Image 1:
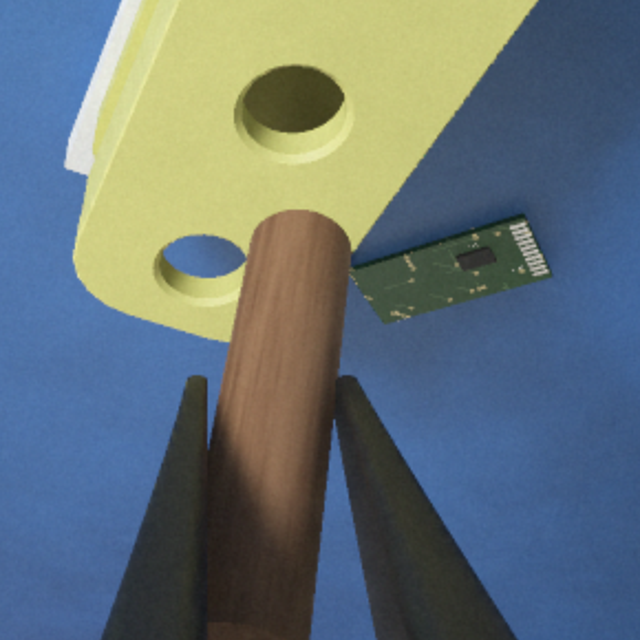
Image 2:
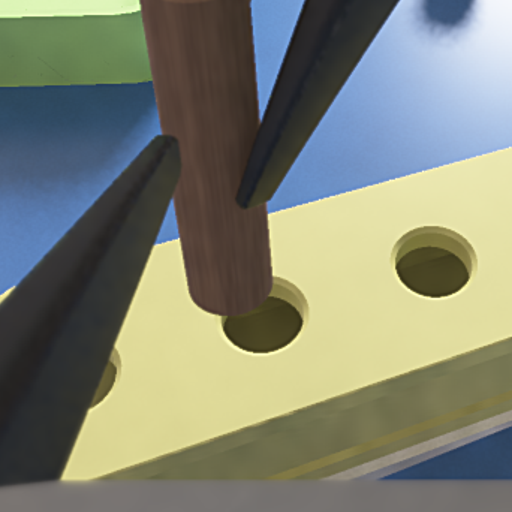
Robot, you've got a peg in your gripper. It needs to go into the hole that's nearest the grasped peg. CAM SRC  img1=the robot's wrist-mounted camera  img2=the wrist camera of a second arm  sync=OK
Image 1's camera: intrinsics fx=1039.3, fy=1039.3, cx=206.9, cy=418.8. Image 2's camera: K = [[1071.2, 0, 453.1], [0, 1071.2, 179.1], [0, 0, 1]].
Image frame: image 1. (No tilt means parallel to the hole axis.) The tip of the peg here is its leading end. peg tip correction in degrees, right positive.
-6.1
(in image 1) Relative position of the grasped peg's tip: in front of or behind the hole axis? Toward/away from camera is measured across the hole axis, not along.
Behind
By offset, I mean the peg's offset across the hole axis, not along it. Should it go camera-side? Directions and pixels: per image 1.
Yes.
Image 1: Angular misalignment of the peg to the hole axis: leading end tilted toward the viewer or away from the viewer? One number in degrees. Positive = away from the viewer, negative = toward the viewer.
4.0
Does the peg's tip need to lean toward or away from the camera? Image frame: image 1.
It needs to lean toward the camera.
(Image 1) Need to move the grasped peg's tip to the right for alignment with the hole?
No
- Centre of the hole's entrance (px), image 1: (293, 116)
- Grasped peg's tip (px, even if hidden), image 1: (301, 241)
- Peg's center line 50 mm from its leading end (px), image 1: (259, 510)
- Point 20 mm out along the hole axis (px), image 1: (293, 203)
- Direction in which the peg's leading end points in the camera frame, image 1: [0.16, -0.76, 0.63]
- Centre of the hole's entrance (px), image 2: (262, 314)
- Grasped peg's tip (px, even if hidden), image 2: (231, 289)
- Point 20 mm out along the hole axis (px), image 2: (258, 259)
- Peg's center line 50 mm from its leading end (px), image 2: (205, 80)
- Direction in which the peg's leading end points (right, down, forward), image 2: [-0.07, 0.71, 0.71]
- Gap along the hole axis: 20 mm
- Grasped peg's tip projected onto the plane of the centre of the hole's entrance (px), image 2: (237, 342)
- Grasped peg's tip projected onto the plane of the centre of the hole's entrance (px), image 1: (301, 156)
